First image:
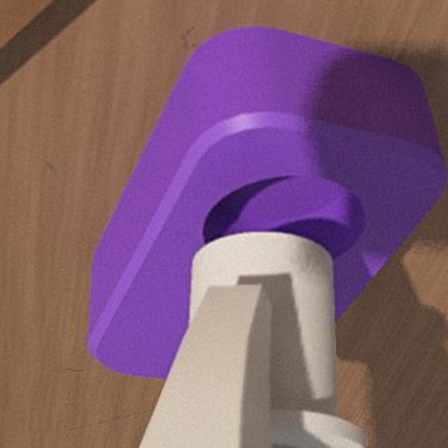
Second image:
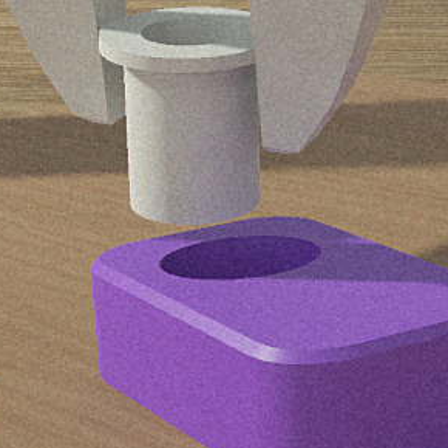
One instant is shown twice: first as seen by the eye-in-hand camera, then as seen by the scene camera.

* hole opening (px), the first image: (284, 228)
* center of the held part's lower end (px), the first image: (262, 265)
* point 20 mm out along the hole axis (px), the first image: (299, 353)
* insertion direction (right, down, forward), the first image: [-0.12, -0.73, 0.68]
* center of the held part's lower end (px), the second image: (195, 199)
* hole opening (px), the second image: (240, 256)
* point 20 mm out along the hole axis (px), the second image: (230, 121)
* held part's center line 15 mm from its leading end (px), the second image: (192, 101)
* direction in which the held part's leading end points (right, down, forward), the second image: [-0.02, 0.95, 0.32]
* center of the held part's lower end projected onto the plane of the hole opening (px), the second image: (200, 260)
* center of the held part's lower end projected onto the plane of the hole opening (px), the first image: (257, 211)

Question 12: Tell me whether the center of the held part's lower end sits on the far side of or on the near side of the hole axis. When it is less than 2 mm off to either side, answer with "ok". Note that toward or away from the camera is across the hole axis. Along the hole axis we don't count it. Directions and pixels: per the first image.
near side

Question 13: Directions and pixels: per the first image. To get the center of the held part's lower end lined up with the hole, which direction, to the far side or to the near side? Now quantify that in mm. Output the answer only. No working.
4.6 mm to the far side

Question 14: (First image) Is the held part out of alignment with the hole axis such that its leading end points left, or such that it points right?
right

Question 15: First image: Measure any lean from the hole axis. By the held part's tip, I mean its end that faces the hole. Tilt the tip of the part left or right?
Left

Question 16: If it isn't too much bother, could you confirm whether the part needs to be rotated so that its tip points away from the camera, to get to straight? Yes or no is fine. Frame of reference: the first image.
Yes

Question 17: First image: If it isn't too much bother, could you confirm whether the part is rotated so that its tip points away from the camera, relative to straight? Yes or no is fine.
No
